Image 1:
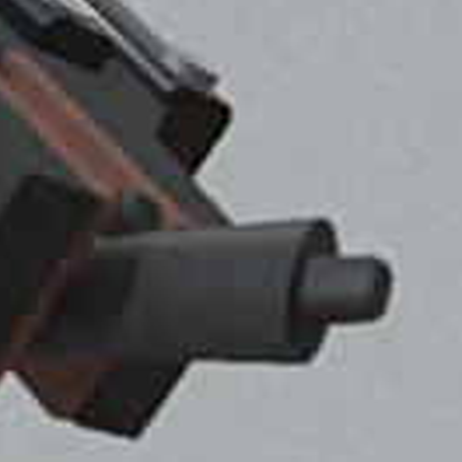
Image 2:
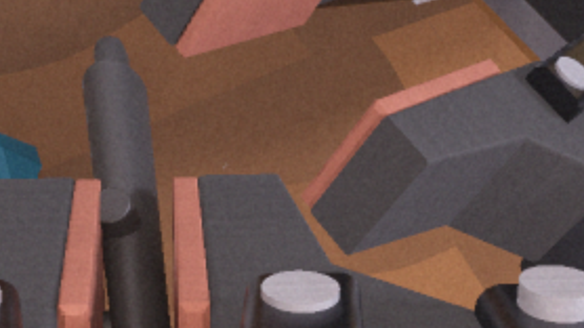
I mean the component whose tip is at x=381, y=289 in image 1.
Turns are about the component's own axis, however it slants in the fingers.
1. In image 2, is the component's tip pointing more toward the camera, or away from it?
away
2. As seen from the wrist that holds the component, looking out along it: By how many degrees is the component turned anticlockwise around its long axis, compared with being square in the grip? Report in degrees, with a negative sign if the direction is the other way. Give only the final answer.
+13
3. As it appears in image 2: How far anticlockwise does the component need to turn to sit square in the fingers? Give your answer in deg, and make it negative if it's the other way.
-13
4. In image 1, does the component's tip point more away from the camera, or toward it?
toward
